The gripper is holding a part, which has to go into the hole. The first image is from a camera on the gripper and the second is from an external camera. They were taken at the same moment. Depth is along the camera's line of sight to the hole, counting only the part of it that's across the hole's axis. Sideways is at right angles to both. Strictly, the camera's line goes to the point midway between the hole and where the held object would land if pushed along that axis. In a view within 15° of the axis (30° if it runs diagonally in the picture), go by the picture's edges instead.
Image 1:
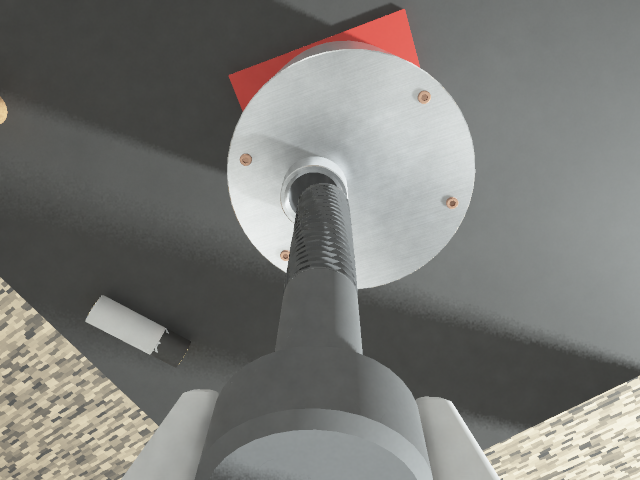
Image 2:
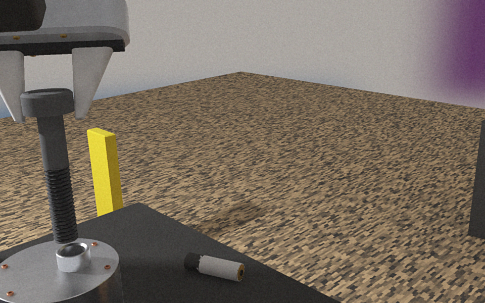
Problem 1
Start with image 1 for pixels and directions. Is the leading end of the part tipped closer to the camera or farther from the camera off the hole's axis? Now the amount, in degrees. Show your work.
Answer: If it were straight, the part would be seen about 19° from end-on
It's seen about 22° from end-on
Its rear end leans 22 - 19 = 3° farther from the camera, so its leading end points closer to the camera
Answer: 3 deg closer
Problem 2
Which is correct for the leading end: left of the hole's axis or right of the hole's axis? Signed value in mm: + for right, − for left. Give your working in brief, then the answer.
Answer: Leading end at (323, 206), hole at (314, 198)
Gap along the axis ≈ 10.0 mm
Pushed straight in, it lands at (323, 198)
Its miss has a component of 9.6 px right
Scale that way ≈ 2.55 px/mm
Offset = 9.6 / 2.55 = 3.8 mm
Answer: 3.8
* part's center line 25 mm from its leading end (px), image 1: (322, 235)
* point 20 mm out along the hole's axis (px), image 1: (312, 216)
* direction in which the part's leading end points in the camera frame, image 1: [0.02, -0.44, 0.90]
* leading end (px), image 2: (66, 239)
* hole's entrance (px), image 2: (72, 249)
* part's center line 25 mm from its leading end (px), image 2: (62, 210)
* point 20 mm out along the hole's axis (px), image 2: (69, 227)
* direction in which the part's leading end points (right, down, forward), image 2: [0.03, 0.96, 0.27]
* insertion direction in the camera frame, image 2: [0.03, 0.95, 0.32]
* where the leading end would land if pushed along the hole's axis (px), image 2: (67, 249)
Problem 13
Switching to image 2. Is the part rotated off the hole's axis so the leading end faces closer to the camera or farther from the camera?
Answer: closer
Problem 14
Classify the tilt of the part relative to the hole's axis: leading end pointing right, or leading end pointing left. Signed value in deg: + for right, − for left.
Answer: -1
